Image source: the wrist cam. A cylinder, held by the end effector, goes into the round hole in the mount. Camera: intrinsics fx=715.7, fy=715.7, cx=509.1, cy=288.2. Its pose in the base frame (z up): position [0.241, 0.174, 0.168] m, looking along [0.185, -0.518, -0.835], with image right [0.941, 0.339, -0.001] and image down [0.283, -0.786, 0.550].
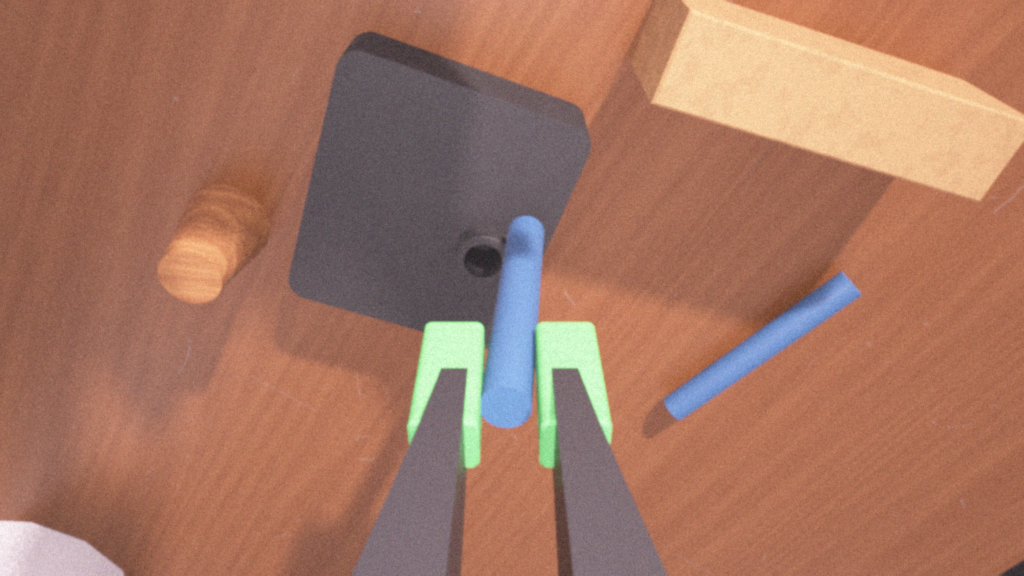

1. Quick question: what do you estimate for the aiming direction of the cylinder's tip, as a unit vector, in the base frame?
[0.08, -0.03, -1.00]
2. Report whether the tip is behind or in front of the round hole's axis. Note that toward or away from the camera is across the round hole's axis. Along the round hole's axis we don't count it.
In front
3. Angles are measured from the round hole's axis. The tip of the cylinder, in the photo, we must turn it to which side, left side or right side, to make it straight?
left
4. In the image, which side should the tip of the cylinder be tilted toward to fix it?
Left
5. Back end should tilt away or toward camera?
away
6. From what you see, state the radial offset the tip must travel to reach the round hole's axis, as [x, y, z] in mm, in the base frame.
[-6.8, -11.1, 0.0]
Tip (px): (526,232)
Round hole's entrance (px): (483,261)
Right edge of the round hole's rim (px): (502,261)
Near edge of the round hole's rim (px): (483,244)
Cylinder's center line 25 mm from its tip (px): (519,286)
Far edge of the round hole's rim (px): (483,277)
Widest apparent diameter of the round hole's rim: 39 px
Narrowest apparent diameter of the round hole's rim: 33 px
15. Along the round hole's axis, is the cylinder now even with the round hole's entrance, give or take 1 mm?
Yes
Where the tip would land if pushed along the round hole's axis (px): (526,231)
